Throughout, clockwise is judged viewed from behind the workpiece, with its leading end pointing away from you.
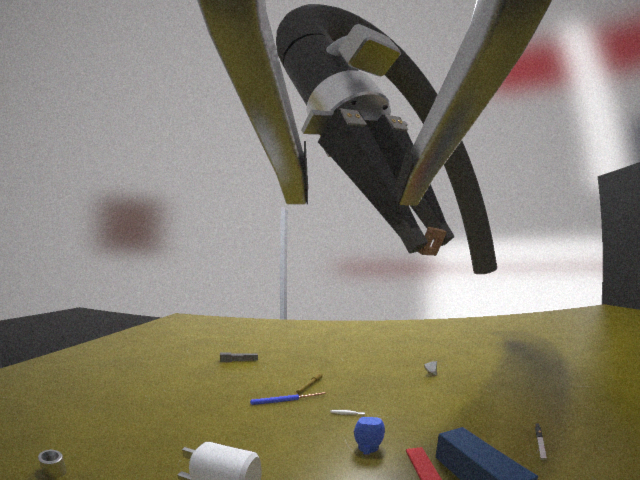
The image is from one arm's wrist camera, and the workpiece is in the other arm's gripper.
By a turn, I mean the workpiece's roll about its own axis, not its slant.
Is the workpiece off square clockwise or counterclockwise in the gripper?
Counterclockwise

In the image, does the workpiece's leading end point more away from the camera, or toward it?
Toward

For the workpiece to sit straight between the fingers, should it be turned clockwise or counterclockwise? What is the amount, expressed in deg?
Clockwise, 13 deg
